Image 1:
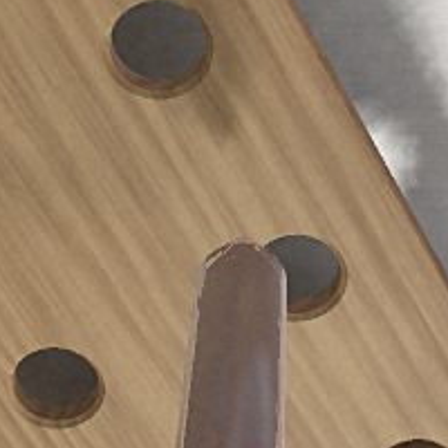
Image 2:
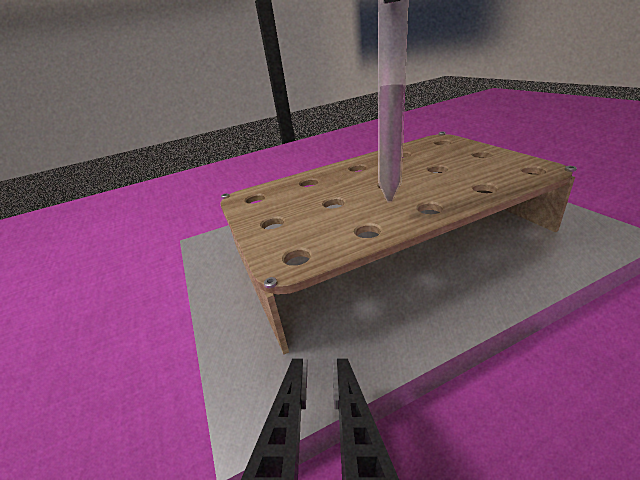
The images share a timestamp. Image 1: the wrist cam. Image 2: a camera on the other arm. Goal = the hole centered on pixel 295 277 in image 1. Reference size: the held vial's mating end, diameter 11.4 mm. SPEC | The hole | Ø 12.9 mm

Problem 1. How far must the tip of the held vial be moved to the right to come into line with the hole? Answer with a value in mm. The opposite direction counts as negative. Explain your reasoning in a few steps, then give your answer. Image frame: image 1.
Tip at x=244, y=245, hole at x=295, y=277
Gap along the axis ≈ 11.6 mm
Pushed straight in, it lands at x=243, y=203
Its miss has a component of 48.8 px to the left
Scale that way ≈ 7.21 px/mm
Offset = 48.8 / 7.21 = 6.8 mm
=> 6.8
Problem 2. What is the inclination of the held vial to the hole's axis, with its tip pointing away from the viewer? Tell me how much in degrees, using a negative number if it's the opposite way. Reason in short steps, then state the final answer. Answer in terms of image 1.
If it were straight, the held vial would be seen about 30° from end-on
It's seen about 28° from end-on
Its rear end leans 30 - 28 = 2° toward the viewer, so its tip points away from the viewer
=> 2
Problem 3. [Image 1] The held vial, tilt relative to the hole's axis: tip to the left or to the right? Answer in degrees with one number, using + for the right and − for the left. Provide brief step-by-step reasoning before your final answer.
Tip at x=244, y=245
30 mm back along its center line: x=235, y=369
If it were straight, that would be at x=246, y=376
The difference has a component of 10.9 px to the left
At about 8.83 px/mm, that's 10.9 / 8.83 = 1.2 mm
Its rear end leans asin(1.2 / 30) = 2° that way, so its tip points to the right
=> 2
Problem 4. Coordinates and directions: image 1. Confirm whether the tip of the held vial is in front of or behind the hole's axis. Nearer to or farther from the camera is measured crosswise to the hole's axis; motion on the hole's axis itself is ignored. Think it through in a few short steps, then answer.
Image 1: tip at x=244, y=245, hole at x=295, y=277
Image 2: tip at x=389, y=201, hole at x=367, y=230
Let g be the gap along the axis, d the offset away from image 1's camera, and s the offset to the right in image 1
s ≈ -6.8 mm
In image 1 it looks -4.7 mm out along the axis: 0.51 g + 0.86 d + 0.03 s = -4.7
In image 2 it looks 13.9 mm out along the axis: 0.85 g - 0.04 d - 0.53 s = 13.9
Solving: g = 11.5 mm, d = -12.1 mm
=> In front
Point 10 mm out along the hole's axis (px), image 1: x=298, y=316
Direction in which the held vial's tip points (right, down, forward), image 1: [0.06, -0.40, 0.91]
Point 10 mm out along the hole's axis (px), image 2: x=367, y=213
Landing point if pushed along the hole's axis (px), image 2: x=389, y=221
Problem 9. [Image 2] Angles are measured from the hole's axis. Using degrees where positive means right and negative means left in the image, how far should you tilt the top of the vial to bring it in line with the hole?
-2°
